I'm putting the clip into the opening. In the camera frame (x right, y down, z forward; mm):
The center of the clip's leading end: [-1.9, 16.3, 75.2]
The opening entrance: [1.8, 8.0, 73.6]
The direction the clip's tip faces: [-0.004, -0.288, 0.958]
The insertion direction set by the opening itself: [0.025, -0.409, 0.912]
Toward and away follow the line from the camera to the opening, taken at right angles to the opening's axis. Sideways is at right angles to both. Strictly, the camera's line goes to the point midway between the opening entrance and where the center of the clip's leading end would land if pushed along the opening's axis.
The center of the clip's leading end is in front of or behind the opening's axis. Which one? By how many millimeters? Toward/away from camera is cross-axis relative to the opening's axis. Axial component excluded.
behind, 8.4 mm
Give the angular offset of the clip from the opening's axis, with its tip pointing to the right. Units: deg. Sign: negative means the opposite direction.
-1
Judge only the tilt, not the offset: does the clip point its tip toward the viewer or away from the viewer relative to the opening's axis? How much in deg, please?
away, 7°
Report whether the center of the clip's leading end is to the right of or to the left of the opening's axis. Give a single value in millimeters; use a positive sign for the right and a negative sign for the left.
-3.4
